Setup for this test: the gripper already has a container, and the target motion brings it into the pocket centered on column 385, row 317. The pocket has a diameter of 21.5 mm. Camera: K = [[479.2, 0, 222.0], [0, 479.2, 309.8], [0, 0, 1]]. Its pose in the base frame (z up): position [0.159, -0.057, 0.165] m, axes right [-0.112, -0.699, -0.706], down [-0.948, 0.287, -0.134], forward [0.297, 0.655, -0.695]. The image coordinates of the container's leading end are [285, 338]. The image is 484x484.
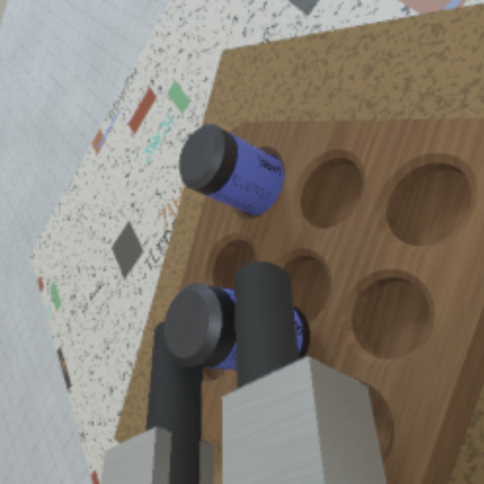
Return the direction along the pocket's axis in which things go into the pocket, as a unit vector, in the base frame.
[0.00, 0.00, -1.00]
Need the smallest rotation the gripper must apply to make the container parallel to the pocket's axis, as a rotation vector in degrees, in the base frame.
[0, 0, 0]
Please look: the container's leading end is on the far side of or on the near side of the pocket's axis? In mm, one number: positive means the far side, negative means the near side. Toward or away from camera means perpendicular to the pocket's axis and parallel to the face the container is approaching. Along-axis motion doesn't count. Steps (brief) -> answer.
Leading end at [285, 338], pocket at [385, 317]
Gap along the axis ≈ 3.7 mm
Pushed straight in, it lands at [293, 339]
Its miss has a component of 85.3 px to the far side
Scale that way ≈ 3.12 px/mm
Offset = 85.3 / 3.12 = 27.3 mm
Answer: 27.3
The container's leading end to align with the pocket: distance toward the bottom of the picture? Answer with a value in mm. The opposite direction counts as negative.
-11.1
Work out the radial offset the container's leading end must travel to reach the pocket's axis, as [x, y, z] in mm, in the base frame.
[-1.4, -29.5, 0.0]
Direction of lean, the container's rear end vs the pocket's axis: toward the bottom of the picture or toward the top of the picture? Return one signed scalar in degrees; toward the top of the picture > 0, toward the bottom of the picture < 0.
0
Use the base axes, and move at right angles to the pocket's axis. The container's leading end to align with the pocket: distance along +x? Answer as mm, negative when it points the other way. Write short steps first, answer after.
Move toward the bottom of the picture ≈ -11.1 mm, along [-0.91, 0.42, 0.00]
Move to the far side ≈ -27.4 mm, along [0.42, 0.91, 0.00]
x: -11.1 × -0.91 + -27.4 × 0.42 = -1.4 mm
Answer: -1.4
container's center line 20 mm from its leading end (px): [239, 331]
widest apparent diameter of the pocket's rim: 83 px
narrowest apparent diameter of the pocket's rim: 77 px
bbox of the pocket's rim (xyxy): [348, 276, 426, 358]
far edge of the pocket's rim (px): [349, 311]
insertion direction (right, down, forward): [0.71, 0.13, 0.70]
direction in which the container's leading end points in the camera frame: [0.71, 0.13, 0.70]
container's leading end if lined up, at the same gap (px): [378, 315]
